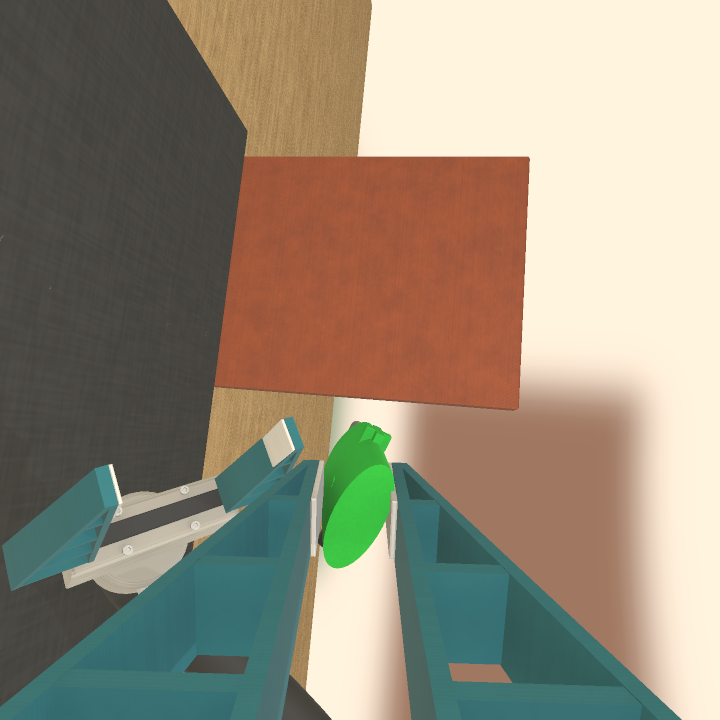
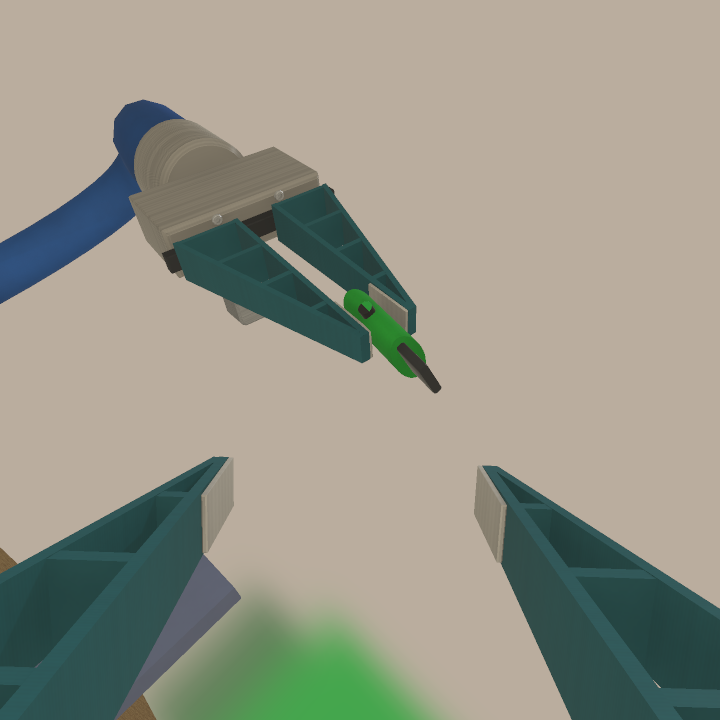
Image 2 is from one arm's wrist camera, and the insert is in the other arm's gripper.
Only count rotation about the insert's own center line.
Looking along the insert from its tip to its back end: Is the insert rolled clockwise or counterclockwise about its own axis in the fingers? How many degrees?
counterclockwise, 25°
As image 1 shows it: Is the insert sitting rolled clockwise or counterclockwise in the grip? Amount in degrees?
clockwise, 25°
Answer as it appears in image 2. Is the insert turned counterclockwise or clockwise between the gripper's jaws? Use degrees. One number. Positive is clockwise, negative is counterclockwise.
-25
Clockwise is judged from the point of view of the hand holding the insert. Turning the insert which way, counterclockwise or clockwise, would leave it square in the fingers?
counterclockwise
